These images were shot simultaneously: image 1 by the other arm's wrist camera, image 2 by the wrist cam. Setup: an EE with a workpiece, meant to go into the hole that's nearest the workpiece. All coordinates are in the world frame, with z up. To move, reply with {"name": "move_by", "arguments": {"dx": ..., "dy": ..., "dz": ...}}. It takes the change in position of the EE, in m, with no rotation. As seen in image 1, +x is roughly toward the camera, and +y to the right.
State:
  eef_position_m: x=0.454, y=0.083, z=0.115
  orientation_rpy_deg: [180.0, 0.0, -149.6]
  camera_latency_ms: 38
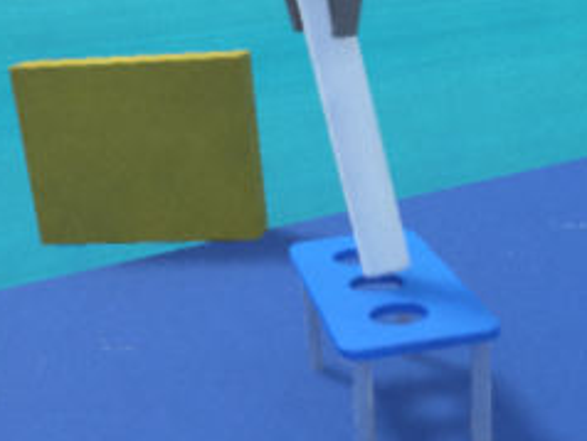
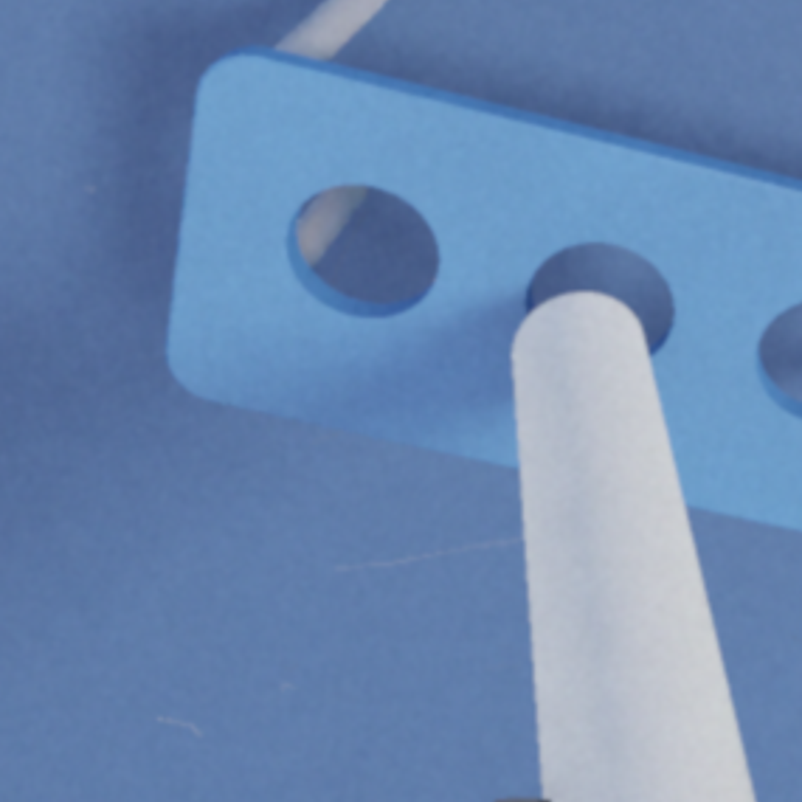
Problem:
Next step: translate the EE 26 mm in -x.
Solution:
{"name": "move_by", "arguments": {"dx": -0.026, "dy": 0.000, "dz": 0.000}}
